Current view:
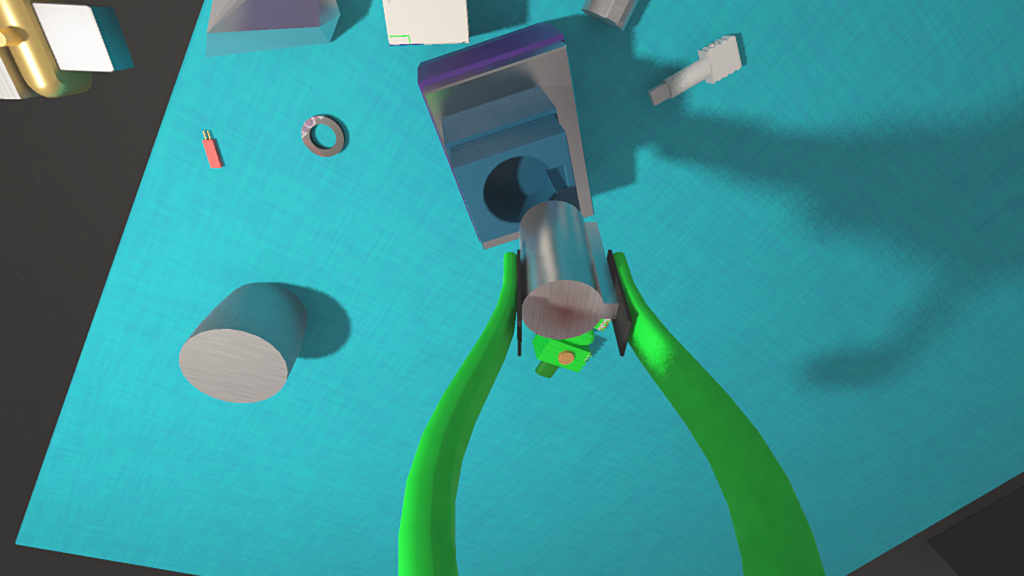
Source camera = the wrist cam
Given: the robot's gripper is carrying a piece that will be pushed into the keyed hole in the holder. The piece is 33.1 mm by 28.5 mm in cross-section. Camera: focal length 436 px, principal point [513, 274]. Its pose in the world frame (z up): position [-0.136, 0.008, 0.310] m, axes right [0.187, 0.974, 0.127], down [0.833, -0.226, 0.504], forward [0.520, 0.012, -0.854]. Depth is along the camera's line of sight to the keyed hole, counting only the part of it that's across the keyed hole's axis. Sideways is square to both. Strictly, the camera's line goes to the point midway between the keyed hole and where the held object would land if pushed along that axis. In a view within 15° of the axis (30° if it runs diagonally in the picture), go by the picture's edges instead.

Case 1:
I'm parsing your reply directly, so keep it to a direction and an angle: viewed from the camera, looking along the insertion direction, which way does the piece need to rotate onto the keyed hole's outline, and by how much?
counterclockwise 15°
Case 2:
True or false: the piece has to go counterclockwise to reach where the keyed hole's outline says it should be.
True.
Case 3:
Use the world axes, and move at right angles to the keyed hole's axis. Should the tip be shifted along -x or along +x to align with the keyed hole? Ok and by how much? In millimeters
-x, 13.4 mm
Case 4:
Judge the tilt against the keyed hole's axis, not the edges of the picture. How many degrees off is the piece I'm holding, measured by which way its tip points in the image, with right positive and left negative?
9°
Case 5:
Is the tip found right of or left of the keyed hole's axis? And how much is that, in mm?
Right, 6.4 mm
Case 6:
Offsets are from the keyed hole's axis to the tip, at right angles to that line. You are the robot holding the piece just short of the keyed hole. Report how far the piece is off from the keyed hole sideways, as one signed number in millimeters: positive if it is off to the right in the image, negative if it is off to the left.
+6.4 mm
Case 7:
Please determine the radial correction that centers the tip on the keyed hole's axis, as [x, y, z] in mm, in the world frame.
[-13.4, -9.3, 2.0]
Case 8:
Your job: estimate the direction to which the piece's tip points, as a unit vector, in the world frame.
[-0.13, 0.15, -0.98]
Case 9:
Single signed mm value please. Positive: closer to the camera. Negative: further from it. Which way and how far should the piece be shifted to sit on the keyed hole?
15.1
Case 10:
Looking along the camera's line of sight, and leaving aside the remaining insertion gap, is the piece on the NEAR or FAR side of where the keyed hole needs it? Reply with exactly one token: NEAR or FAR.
FAR
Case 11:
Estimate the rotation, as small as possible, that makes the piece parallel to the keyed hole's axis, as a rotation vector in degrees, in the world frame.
[-9, 0, 1]
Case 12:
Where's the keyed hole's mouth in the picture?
[520, 191]
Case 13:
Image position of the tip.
[552, 229]
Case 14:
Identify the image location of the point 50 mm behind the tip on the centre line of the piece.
[562, 310]
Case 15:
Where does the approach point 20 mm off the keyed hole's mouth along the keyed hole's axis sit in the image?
[529, 215]
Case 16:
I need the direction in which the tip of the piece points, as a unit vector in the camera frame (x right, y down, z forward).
[0.00, -0.64, 0.77]
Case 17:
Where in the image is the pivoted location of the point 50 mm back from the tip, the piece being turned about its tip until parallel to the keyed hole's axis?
[586, 306]
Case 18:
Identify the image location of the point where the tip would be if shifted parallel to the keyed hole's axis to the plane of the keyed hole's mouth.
[545, 213]
